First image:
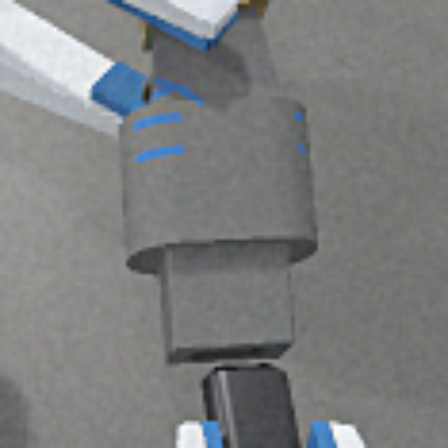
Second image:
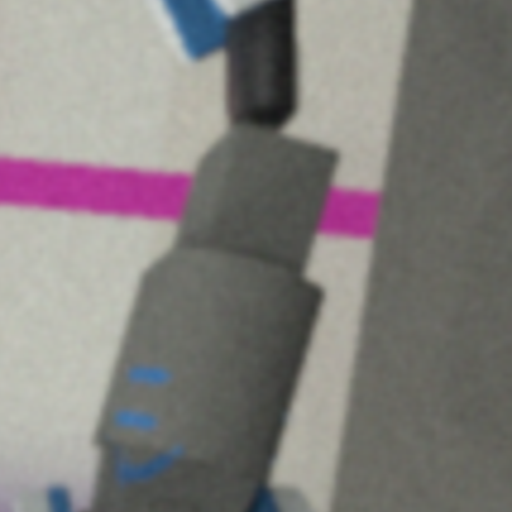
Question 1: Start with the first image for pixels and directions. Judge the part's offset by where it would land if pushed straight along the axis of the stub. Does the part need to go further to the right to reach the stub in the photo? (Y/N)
Y
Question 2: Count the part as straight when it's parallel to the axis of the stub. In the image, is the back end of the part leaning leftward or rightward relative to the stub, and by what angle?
Rightward, 5°
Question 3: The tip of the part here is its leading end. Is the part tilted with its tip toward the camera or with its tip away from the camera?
It's tilted 17° with its tip away from the camera.
